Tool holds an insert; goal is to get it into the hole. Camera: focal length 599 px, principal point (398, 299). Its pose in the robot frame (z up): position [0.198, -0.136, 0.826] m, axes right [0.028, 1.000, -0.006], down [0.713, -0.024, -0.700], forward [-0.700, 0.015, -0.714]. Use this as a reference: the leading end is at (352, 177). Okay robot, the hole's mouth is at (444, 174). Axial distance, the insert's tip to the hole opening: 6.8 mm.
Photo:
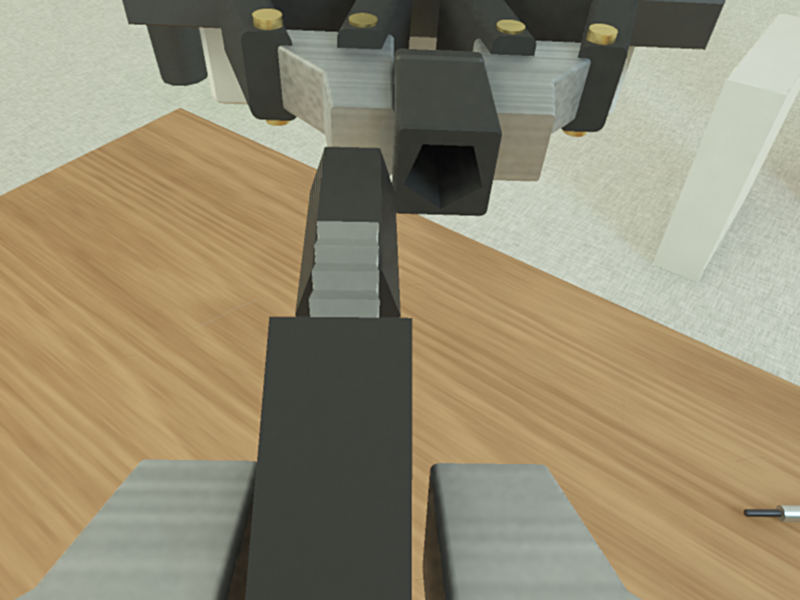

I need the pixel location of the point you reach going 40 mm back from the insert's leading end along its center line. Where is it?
(340, 488)

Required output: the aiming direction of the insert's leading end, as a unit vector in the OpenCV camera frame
[-0.03, -0.72, 0.70]

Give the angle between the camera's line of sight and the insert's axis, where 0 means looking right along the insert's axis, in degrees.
34°

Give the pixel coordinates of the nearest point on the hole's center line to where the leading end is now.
(448, 205)

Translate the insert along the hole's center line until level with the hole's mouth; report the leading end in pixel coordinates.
(355, 147)

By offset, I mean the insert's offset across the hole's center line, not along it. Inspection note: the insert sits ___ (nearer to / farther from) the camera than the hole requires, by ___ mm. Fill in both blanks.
Nearer to, 4.7 mm

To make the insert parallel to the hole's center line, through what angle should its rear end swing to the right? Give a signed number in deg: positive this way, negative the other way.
-1

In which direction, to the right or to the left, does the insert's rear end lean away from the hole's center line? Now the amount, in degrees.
Right, 1°

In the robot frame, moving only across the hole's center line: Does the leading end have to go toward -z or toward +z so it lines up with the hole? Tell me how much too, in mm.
-z, 4.4 mm

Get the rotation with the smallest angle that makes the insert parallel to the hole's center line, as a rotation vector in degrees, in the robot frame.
[0, 0, -1]

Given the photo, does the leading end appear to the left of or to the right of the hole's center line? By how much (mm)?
Left, 11.6 mm

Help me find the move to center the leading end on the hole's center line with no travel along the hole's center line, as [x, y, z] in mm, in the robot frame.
[0.1, 11.7, -4.4]

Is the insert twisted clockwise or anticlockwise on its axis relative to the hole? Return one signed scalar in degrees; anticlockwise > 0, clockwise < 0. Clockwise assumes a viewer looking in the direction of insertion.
0
